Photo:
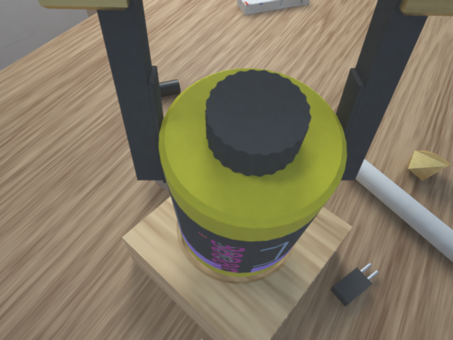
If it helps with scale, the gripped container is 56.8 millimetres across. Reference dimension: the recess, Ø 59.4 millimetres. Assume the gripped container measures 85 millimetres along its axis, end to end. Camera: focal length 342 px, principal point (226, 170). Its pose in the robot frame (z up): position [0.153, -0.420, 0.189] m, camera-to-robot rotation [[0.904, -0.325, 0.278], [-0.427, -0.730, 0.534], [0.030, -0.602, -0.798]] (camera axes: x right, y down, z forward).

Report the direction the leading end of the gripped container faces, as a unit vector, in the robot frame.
[0.07, 0.15, -0.99]
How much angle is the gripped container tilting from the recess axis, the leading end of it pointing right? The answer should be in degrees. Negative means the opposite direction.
-1
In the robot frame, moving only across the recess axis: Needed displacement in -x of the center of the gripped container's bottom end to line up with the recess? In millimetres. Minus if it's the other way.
-1.7
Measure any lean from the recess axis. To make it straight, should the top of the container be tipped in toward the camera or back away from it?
It should be tipped 9 degrees back away from the camera.
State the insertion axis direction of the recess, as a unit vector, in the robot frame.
[0.00, 0.00, -1.00]
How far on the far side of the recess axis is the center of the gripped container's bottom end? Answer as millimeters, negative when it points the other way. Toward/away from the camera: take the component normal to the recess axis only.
-3.8
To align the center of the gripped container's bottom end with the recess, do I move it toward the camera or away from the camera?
away
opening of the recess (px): (237, 223)
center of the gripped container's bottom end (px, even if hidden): (238, 217)
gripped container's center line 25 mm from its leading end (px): (242, 197)
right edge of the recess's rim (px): (293, 230)
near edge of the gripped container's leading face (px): (231, 272)
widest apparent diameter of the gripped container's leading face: 109 px
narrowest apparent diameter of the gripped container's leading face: 102 px
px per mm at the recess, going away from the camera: 1.7
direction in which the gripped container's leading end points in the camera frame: [-0.03, 0.46, 0.89]
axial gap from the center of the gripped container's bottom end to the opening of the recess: 13.7 mm
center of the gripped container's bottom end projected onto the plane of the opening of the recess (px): (237, 230)
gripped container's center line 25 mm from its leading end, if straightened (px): (241, 188)
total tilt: 9°
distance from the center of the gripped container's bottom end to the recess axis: 3.8 mm
